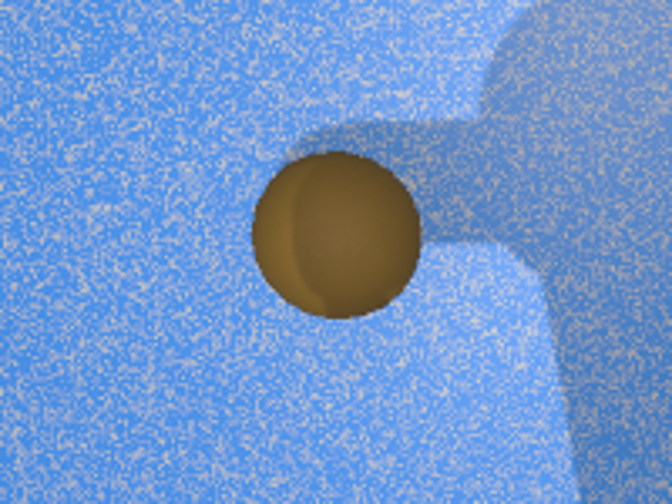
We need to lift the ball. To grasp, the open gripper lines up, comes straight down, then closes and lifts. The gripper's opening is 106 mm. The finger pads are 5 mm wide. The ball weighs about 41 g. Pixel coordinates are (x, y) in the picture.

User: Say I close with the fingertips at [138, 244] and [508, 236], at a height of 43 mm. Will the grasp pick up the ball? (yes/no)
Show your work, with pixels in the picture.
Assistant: Way in: clear.
The fingers overlap it by 8 mm from their tips.
They meet a corner or a slope.
That's too steep for friction to hold.
Answer: no
